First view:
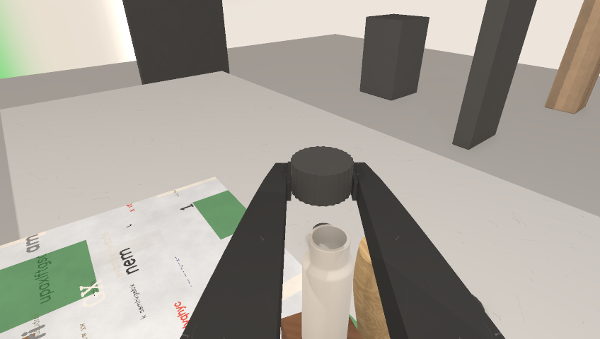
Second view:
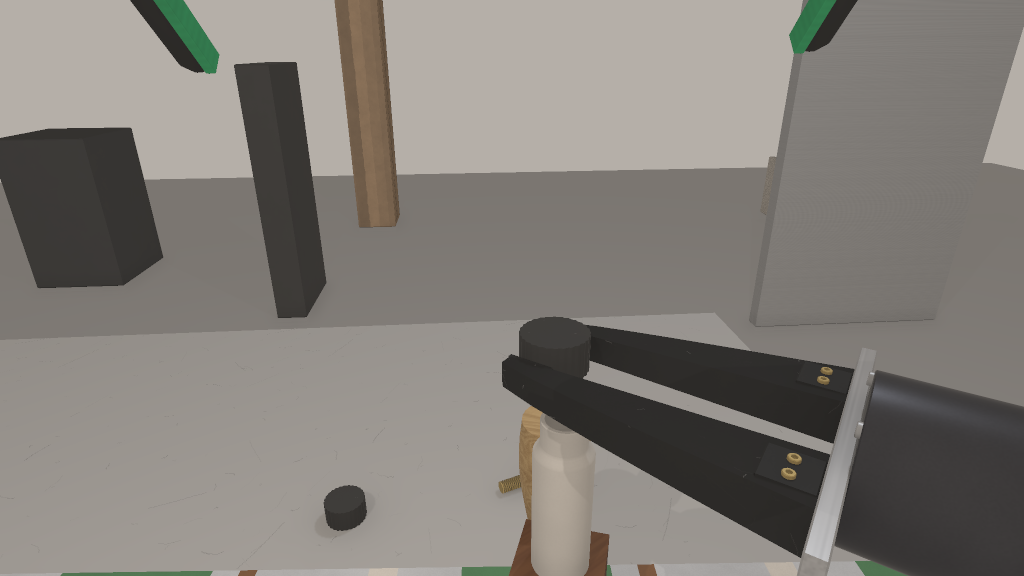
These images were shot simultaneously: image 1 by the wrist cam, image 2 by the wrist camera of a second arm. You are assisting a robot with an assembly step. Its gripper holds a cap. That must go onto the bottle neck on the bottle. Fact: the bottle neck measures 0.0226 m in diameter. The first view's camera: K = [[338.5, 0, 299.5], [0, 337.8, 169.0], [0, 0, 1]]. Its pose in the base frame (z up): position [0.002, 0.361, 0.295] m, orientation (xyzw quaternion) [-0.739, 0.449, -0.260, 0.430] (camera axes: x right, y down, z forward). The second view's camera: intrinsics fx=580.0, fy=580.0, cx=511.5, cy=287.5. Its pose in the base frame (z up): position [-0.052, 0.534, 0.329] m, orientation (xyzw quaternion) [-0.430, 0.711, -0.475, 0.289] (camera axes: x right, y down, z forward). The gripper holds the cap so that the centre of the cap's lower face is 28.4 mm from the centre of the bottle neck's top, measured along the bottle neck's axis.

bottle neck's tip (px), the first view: [329, 237]
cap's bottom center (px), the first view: [321, 188]
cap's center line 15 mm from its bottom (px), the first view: [321, 162]
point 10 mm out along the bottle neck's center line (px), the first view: [330, 222]
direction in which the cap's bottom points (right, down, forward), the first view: [0.00, 0.87, 0.50]
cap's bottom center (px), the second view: [554, 366]
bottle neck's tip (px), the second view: [565, 419]
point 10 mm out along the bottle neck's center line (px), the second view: [565, 400]
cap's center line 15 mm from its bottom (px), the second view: [554, 335]
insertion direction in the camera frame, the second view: [0.00, 0.92, 0.38]
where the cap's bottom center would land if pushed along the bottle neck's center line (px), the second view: [552, 422]
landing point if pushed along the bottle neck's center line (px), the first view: [319, 232]

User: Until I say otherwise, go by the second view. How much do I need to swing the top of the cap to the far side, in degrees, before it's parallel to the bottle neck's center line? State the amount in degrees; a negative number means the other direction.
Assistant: 0.0

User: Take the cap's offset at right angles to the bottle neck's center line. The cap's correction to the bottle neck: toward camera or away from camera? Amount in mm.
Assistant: Away from camera, 2.7 mm.

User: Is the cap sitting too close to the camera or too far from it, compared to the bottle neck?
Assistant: Too close

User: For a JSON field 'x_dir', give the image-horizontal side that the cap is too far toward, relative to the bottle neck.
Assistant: left

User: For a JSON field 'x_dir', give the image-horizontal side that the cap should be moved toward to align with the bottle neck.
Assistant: right
